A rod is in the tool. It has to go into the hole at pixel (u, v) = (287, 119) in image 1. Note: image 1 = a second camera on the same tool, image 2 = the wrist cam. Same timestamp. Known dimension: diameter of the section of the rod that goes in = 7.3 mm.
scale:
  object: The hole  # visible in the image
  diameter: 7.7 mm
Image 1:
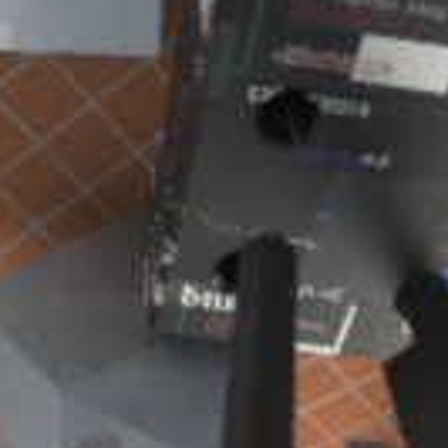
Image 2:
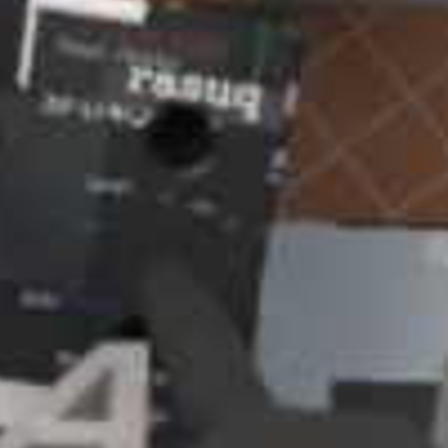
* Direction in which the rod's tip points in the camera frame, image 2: [-0.13, -0.20, 0.97]
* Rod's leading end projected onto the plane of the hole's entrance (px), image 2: (170, 257)
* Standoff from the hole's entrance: 14.0 mm
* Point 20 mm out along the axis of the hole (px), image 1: (310, 203)
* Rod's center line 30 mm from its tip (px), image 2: (225, 405)
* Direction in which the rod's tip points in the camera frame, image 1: [0.15, -0.65, 0.75]
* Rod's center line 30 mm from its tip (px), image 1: (258, 430)
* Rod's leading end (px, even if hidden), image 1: (268, 253)
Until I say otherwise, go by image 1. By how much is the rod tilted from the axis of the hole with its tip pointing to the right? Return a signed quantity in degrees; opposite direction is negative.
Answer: +7.9
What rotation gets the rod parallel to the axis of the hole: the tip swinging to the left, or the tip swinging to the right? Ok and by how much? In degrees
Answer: Left, 7.9°
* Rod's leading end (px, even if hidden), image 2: (171, 293)
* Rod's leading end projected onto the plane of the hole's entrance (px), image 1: (257, 193)
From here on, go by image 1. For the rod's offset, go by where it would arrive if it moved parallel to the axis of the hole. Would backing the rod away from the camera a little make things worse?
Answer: Yes
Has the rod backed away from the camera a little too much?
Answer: Yes
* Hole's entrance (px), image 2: (146, 348)
